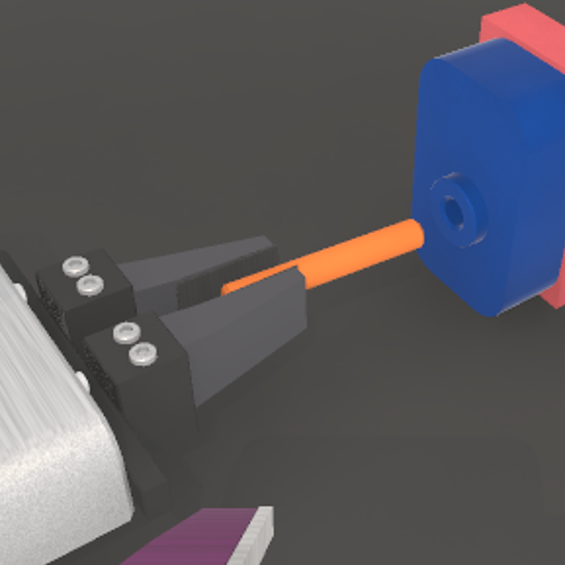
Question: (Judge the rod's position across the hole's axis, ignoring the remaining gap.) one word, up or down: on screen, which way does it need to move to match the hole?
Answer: up
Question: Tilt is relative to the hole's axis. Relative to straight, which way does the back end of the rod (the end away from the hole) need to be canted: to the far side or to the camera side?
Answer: Camera side
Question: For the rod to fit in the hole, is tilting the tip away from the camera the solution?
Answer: Yes
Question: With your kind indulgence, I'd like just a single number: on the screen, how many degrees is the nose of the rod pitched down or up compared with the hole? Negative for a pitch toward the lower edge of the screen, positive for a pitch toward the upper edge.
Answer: -3°
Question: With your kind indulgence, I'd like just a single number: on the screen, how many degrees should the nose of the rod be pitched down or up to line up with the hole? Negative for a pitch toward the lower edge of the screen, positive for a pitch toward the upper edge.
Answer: +3°
